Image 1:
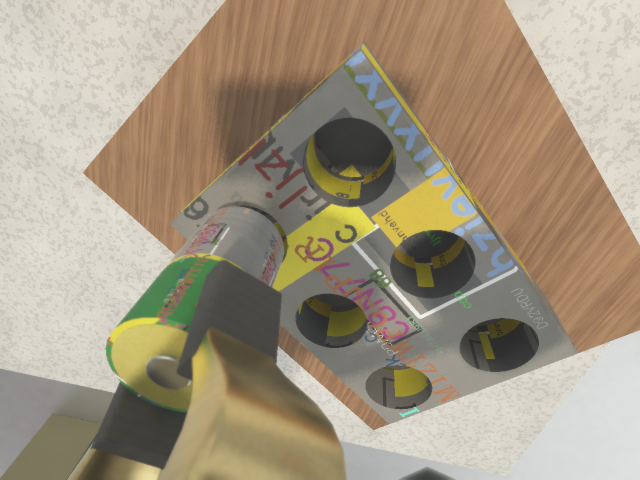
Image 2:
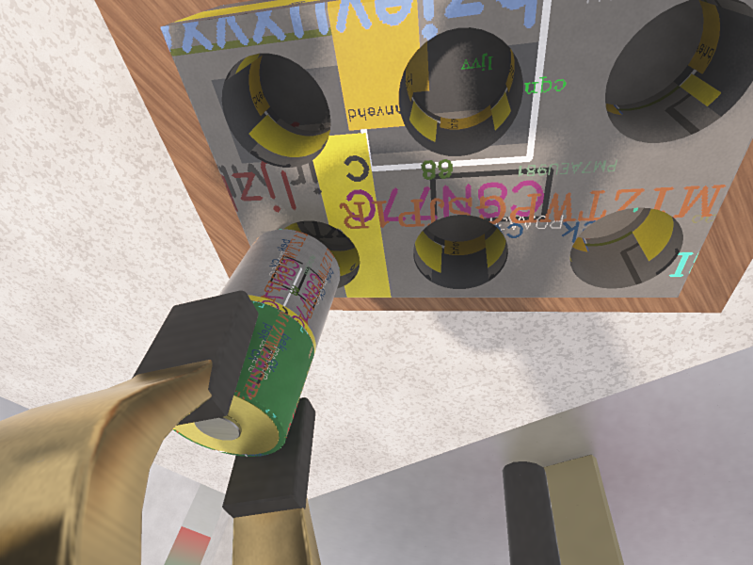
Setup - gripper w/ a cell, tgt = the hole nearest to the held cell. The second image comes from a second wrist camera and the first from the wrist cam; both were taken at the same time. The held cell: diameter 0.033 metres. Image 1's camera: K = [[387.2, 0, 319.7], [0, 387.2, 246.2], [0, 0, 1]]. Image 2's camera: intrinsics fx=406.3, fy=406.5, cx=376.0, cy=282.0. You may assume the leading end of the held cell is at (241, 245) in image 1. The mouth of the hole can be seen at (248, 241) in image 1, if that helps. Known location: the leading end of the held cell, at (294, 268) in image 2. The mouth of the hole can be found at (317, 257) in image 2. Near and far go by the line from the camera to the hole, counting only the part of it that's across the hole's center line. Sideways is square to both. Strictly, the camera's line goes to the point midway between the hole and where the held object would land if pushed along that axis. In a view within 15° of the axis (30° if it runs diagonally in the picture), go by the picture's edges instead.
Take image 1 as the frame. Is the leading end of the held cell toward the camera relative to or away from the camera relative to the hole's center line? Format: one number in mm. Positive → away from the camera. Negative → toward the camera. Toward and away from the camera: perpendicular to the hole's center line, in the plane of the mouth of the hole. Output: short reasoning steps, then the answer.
Image 1: tip at (241, 245), hole at (248, 241)
Image 2: tip at (294, 268), hole at (317, 257)
Let g be the gap along the axis, d the offset away from image 1's camera, and s the offset to the right in image 1
s ≈ -1.7 mm
In image 1 it looks 2.4 mm out along the axis: 0.58 g + 0.81 d + 0.01 s = 2.4
In image 2 it looks -5.9 mm across the axis (right is positive): 0.76 d + 0.65 s = -5.9
Solving: g = 13.0 mm, d = -6.3 mm
Final answer: -6.3
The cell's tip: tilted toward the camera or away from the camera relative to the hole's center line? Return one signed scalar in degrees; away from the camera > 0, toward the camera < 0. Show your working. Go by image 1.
If it were straight, the cell would be seen about 37° from end-on
It's seen about 35° from end-on
Its tail end leans 37 - 35 = 2° toward the camera, so its tip points away from the camera
Final answer: +2
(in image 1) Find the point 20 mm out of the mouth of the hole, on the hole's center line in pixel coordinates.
(233, 268)
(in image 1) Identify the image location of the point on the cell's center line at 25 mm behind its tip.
(219, 284)
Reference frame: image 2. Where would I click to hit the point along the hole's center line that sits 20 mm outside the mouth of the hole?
(302, 292)
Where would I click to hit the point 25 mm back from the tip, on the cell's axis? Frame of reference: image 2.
(270, 318)
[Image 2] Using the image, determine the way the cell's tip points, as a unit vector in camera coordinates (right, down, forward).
[0.15, -0.64, 0.75]
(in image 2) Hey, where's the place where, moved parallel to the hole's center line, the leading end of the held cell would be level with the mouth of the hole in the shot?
(304, 246)
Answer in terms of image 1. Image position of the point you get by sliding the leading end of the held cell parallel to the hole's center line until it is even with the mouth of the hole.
(251, 228)
